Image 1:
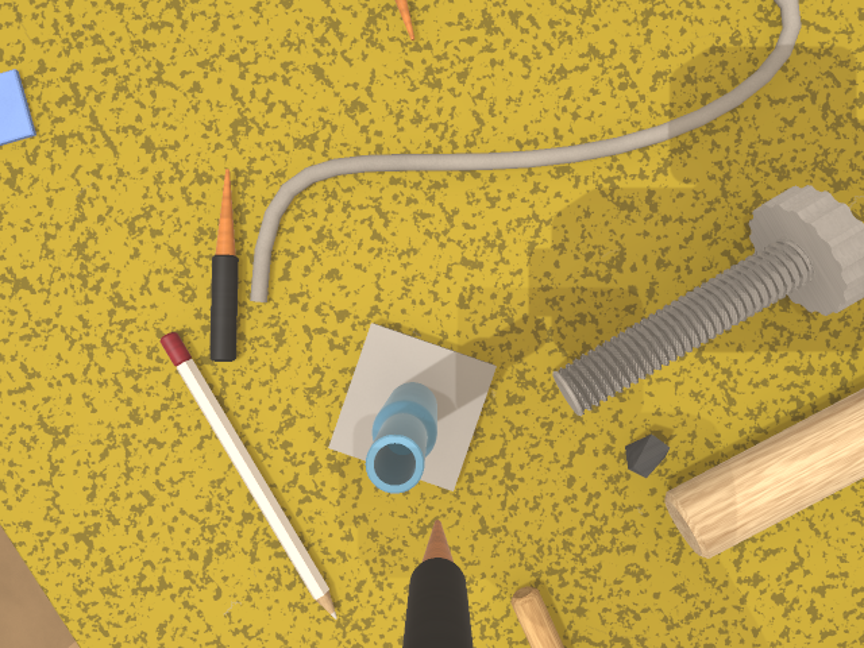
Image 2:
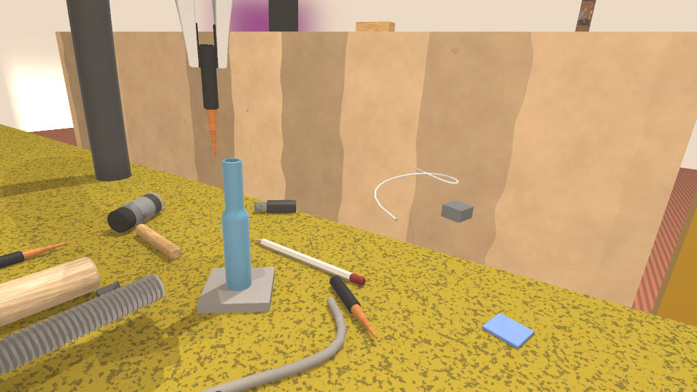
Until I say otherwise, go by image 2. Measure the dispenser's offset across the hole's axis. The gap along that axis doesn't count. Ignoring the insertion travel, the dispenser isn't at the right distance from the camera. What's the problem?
It's too far from the camera.
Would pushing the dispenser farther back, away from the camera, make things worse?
Yes
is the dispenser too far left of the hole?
yes
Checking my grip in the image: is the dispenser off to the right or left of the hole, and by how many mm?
Left, 11.8 mm
